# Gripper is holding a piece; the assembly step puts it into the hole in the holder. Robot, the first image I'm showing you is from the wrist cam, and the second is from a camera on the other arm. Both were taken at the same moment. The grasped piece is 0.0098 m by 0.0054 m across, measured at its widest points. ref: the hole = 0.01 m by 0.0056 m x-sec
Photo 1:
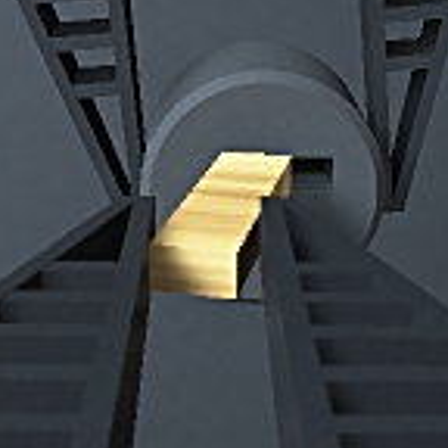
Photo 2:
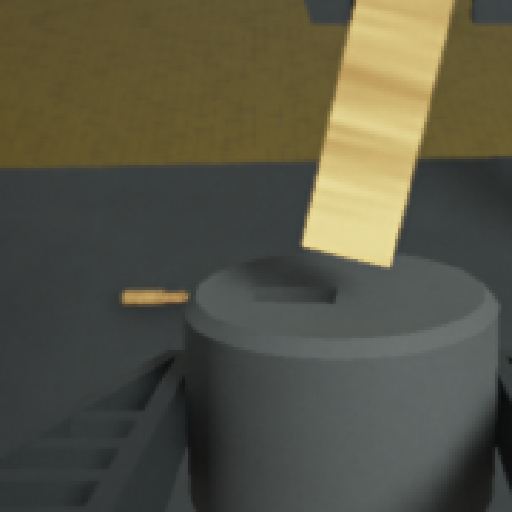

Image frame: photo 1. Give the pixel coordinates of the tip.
(256, 172)

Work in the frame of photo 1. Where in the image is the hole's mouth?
(299, 175)

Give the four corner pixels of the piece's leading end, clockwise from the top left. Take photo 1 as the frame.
(223, 151), (290, 156), (290, 193), (222, 187)

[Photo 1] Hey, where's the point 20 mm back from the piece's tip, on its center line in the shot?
(227, 216)

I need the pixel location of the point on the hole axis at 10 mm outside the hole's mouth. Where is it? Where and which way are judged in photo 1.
(305, 197)

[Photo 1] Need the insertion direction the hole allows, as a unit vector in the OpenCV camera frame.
[0.00, -0.19, 0.98]

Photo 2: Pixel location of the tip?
(348, 249)

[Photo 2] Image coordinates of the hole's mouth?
(293, 294)

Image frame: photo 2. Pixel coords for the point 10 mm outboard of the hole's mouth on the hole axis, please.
(291, 210)

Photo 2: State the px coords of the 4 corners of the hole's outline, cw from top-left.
(254, 286), (338, 288), (333, 303), (245, 301)

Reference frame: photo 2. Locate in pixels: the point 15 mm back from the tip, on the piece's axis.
(377, 120)

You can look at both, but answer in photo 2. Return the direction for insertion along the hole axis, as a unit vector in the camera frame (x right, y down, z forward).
[0.00, 0.98, 0.18]

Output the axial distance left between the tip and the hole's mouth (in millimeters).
6.2

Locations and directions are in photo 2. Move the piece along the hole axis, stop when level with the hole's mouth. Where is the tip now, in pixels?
(348, 303)

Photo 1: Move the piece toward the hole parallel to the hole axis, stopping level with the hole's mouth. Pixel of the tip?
(254, 159)

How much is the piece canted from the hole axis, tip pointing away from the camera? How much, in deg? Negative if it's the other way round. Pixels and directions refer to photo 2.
3

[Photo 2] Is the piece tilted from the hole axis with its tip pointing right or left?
Left

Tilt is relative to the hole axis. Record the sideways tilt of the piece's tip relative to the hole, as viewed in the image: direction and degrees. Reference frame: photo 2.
Left, 13°

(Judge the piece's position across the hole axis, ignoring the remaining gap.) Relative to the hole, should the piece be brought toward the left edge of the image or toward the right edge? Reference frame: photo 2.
It should be brought toward the left edge.

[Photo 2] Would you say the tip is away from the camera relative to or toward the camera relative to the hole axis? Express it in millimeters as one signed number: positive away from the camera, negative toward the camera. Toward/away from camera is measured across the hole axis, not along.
-3.2

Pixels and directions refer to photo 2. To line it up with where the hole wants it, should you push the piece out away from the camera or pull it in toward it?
Push out
